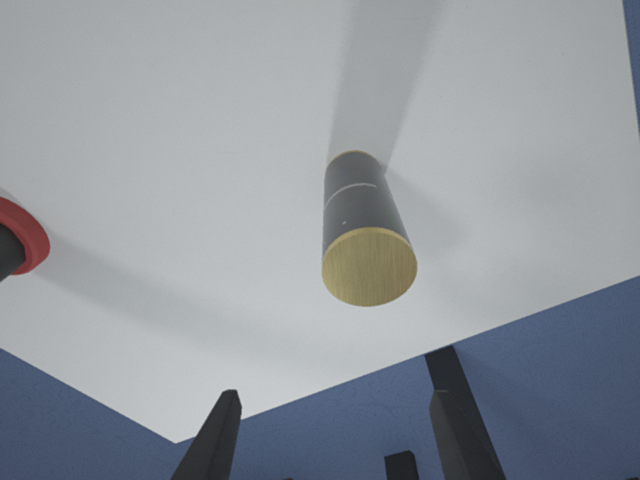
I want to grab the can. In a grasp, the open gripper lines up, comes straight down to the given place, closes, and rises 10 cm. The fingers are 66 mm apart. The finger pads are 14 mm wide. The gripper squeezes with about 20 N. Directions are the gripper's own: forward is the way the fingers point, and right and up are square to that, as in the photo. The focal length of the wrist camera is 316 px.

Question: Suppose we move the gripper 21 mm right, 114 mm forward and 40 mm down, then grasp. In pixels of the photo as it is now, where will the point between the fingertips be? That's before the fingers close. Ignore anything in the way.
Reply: [361, 276]

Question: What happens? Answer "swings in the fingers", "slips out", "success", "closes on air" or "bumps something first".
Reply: slips out
